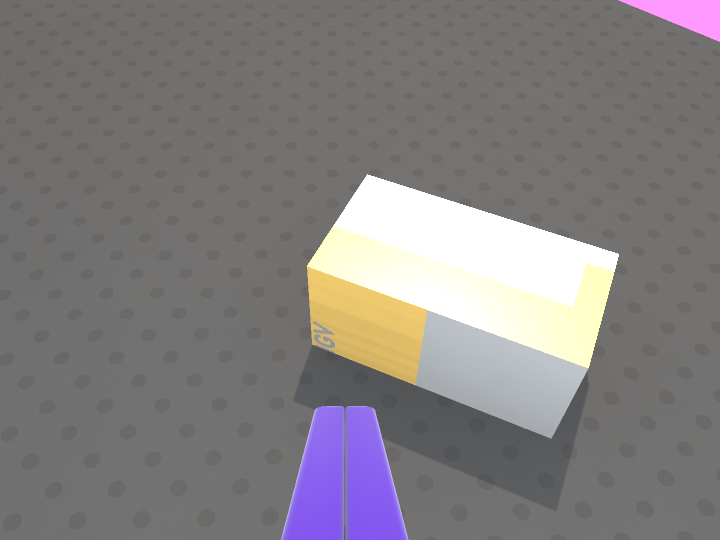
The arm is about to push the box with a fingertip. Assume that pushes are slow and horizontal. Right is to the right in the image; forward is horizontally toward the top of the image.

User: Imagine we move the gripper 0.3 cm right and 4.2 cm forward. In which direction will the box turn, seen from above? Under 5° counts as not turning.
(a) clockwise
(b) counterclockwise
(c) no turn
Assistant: a

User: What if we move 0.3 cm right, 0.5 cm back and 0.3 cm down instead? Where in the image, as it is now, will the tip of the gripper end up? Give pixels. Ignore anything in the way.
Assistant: (360, 446)
